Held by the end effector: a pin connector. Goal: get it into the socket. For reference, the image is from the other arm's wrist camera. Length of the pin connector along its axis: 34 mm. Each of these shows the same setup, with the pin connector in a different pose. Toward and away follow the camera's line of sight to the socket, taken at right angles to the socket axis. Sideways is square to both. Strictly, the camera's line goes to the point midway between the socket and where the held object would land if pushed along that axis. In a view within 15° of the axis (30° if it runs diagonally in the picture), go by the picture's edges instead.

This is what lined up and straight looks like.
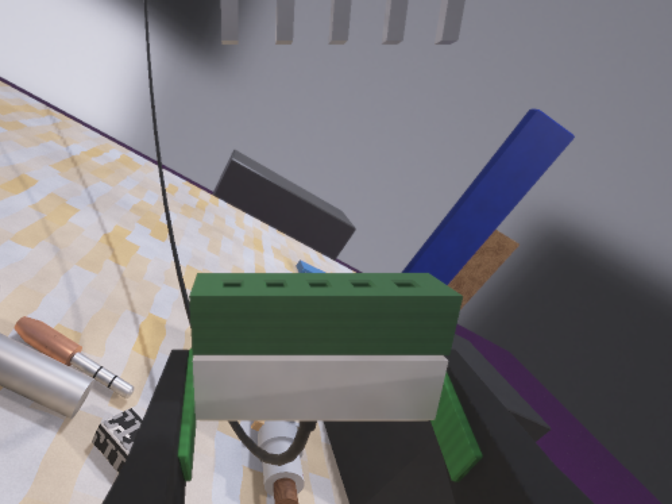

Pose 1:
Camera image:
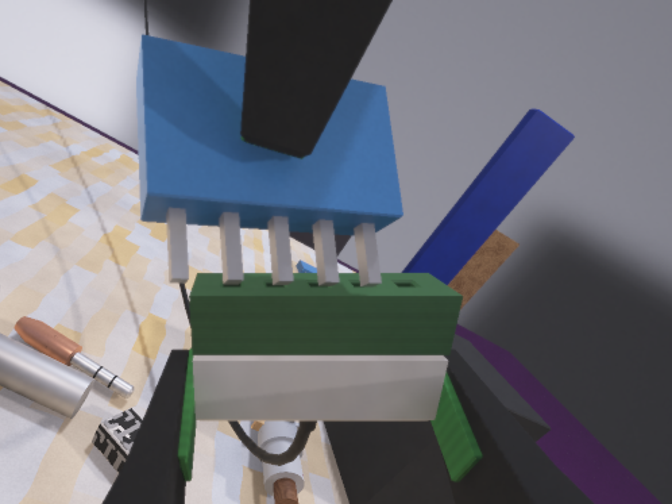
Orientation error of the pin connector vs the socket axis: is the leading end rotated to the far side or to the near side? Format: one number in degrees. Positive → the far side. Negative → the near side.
-32
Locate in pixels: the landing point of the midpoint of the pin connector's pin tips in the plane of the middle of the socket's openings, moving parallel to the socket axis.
(282, 307)

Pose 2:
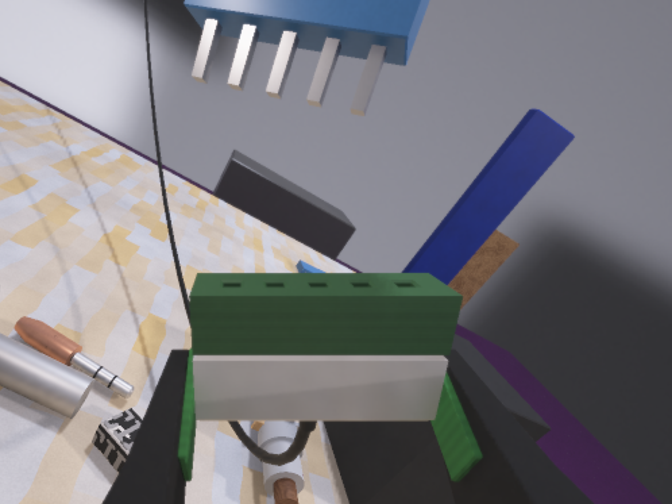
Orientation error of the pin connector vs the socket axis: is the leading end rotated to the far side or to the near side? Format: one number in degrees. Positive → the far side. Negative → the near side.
-13
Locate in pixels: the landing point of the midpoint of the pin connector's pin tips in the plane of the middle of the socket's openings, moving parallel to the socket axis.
(268, 263)

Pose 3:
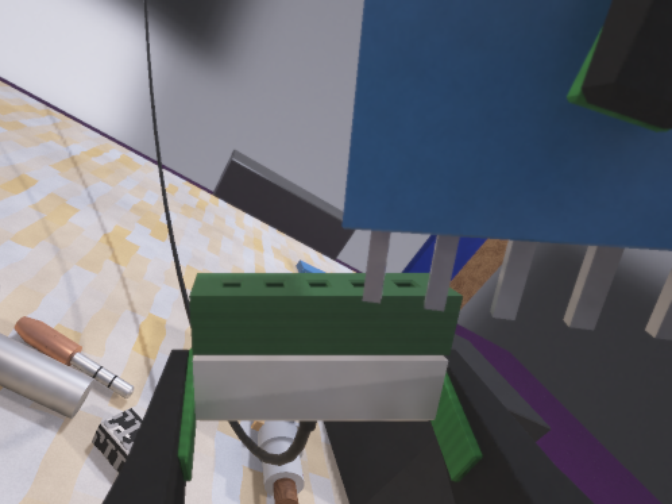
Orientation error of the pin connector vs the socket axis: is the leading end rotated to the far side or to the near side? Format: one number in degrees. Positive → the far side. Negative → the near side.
0
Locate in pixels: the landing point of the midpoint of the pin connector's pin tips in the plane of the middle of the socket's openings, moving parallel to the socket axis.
(495, 338)

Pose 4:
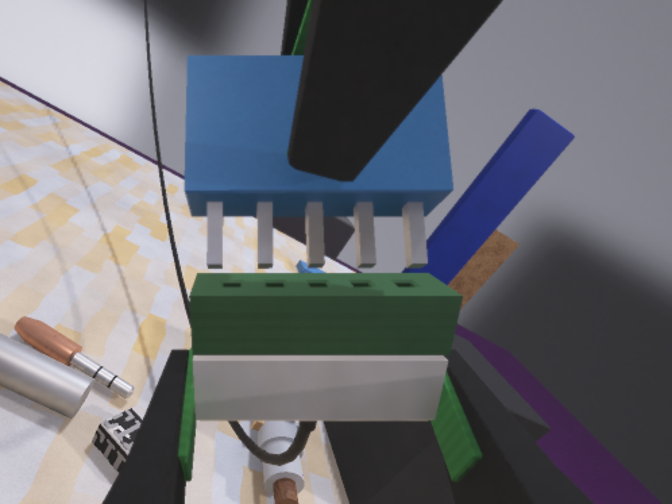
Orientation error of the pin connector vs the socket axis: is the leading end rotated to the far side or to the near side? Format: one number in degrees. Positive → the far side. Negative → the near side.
-33
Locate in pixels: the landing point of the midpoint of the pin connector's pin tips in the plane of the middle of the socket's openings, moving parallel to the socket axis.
(313, 300)
